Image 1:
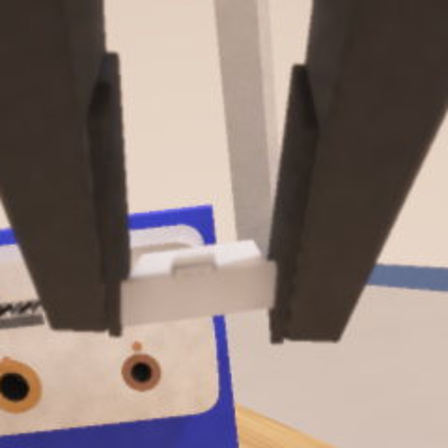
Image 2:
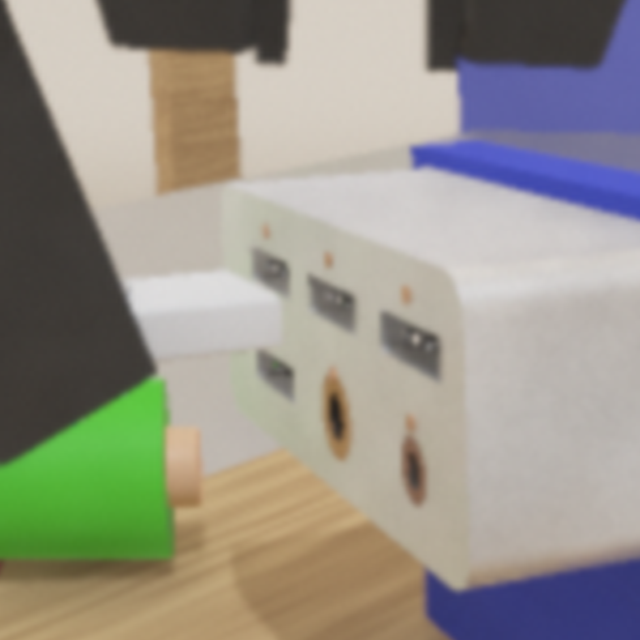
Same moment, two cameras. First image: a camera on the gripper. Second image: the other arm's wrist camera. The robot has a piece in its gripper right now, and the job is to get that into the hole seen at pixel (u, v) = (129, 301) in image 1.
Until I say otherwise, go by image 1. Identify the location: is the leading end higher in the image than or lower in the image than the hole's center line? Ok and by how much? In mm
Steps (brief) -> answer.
Leading end at (199, 262), hole at (129, 301)
Gap along the axis ≈ 20.4 mm
Pushed straight in, it lands at (199, 245)
Its miss has a component of 56.2 px toward the top of the picture
Scale that way ≈ 5.61 px/mm
Offset = 56.2 / 5.61 = 10.0 mm
=> 10.0 mm higher
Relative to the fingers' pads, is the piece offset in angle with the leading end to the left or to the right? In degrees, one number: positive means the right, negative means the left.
0
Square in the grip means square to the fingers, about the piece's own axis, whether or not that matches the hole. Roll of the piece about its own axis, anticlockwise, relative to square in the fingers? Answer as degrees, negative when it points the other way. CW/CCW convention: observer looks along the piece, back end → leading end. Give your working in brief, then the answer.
Across its leading end, its midline runs from (143, 269) to (254, 255)
Square in the fingers, that would run from (142, 259) to (255, 265)
So it's rolled about 10° anticlockwise
=> 10
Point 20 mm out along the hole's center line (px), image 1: (116, 328)
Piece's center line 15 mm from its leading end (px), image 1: (198, 279)
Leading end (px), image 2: (255, 306)
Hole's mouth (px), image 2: (409, 344)
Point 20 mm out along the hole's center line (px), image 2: (223, 366)
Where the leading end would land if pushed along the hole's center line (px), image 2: (460, 285)
